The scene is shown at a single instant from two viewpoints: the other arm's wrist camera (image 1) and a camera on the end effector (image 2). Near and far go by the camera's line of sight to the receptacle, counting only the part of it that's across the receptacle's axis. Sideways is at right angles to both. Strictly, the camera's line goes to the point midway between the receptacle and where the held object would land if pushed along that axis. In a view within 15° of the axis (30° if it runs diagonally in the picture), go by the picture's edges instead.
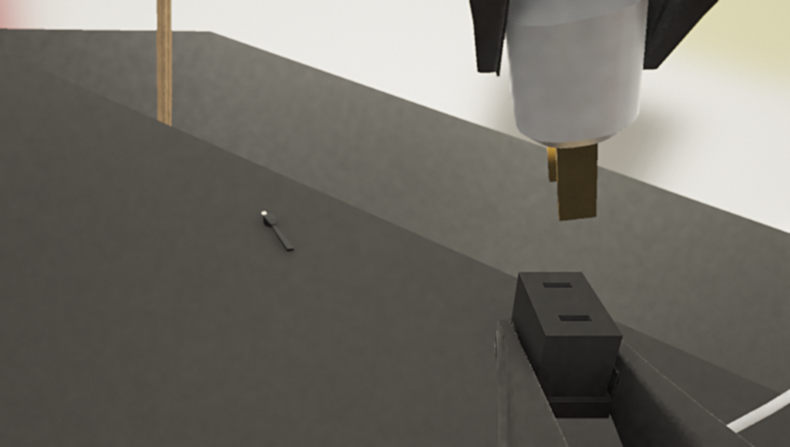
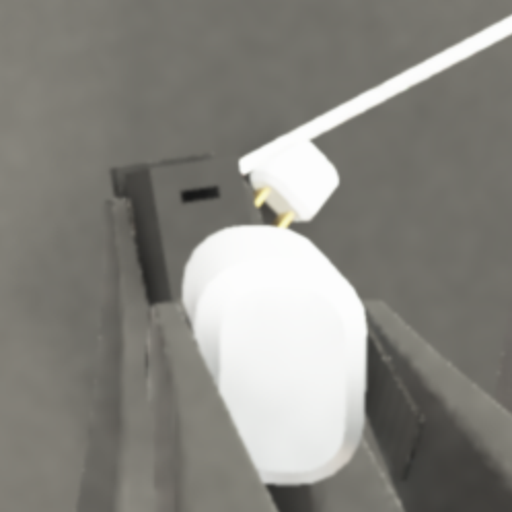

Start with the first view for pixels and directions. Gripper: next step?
Tilt the gripped mains plug's rear end 9° right and 15° farther from the camera, pivoting on its tip. Roll it 8° counterclockwise, as seen from its rear end. Move the gripped mains plug 3.2 mm right and 9.2 mm farther from the camera. Then slide it straight in.

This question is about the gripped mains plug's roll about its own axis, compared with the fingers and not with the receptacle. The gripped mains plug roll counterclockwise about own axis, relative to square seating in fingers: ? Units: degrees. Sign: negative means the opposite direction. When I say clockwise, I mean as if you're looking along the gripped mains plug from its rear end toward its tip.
0
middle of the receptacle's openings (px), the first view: (565, 300)
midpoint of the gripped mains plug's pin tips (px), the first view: (570, 197)
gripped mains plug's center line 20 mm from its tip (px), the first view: (569, 101)
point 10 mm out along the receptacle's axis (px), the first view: (573, 265)
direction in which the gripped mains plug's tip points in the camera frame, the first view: [0.24, 0.76, 0.60]
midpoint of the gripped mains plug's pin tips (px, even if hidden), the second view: (236, 285)
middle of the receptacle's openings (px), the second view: (206, 230)
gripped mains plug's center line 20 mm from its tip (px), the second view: (256, 326)
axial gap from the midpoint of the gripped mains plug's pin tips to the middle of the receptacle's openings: 29.9 mm
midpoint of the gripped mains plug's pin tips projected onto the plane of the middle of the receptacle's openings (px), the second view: (177, 276)
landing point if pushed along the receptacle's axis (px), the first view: (546, 320)
